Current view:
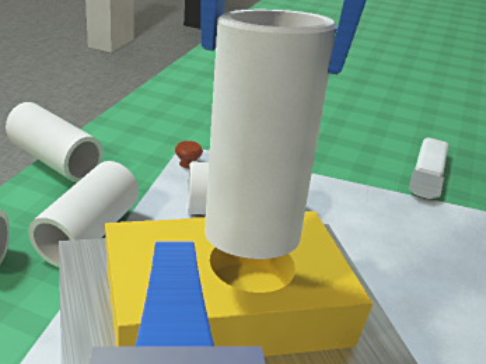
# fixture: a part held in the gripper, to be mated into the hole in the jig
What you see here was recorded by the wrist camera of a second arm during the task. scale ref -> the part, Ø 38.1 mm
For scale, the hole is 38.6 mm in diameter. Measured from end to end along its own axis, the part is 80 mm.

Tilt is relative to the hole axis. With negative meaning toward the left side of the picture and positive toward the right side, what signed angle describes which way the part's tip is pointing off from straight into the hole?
+3°
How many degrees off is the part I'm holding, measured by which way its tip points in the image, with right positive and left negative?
3°
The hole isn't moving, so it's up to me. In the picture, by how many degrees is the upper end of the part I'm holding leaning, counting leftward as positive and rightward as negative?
3°
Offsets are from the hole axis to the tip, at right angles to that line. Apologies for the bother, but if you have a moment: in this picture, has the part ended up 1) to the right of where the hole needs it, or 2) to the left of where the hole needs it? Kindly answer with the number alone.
2
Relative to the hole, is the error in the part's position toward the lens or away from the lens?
Toward the lens
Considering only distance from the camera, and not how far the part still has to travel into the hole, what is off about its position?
It is too close to the camera
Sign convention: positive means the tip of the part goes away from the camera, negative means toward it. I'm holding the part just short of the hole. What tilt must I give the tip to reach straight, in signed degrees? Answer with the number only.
7
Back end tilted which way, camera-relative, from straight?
Away from the camera.
